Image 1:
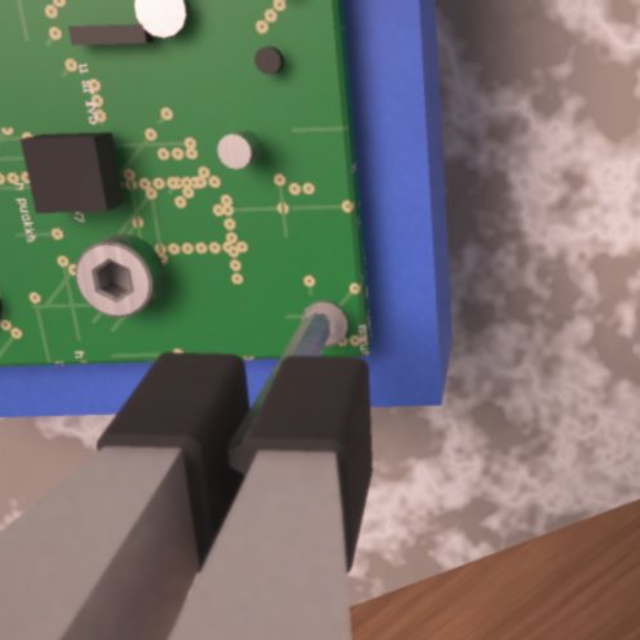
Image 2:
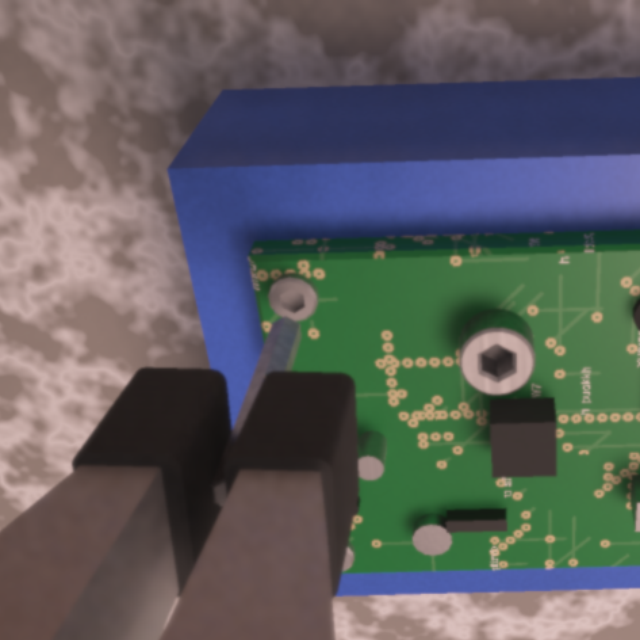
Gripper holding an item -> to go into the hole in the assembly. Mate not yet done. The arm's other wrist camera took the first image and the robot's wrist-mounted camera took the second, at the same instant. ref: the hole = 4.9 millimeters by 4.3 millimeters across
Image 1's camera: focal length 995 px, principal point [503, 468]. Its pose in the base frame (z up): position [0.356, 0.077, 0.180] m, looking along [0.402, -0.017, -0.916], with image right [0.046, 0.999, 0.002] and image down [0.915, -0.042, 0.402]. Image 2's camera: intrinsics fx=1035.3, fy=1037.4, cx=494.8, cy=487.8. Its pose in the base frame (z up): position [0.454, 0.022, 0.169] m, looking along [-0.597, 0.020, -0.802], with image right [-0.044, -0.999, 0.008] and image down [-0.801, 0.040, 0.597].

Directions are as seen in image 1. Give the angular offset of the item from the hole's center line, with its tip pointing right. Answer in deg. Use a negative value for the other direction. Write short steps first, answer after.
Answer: Tip at [317, 326]
10 mm back along its center line: [302, 353]
If it were straight, that would be at [303, 347]
The difference has a component of 1.8 px left
At about 7.92 px/mm, that's 1.8 / 7.92 = 0.2 mm
Its rear end leans asin(0.2 / 10) = 1° that way, so its tip points right
So: 1
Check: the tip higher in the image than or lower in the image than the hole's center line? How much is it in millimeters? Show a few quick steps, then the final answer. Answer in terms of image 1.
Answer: Tip at [317, 326], hole at [112, 280]
Gap along the axis ≈ 1.4 mm
Pushed straight in, it lands at [318, 323]
Its miss has a component of 43.1 px down in the image
Scale that way ≈ 7.31 px/mm
Offset = 43.1 / 7.31 = 5.9 mm
So: 5.9 mm lower
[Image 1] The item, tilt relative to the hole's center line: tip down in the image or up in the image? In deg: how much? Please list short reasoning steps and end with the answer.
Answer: Tip at [317, 326]
10 mm back along its center line: [302, 353]
If it were straight, that would be at [303, 347]
The difference has a component of 5.4 px down in the image
At about 7.66 px/mm, that's 5.4 / 7.66 = 0.7 mm
Its rear end leans asin(0.7 / 10) = 4° that way, so its tip points up in the image
So: 4° up
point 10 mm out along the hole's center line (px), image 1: [84, 299]
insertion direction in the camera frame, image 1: [0.00, -0.40, 0.92]
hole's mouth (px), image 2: [497, 363]
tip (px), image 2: [287, 329]
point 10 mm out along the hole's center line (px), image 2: [497, 403]
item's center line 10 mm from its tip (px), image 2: [275, 363]
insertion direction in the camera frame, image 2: [-0.01, -0.60, 0.80]
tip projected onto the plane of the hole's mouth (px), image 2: [288, 324]
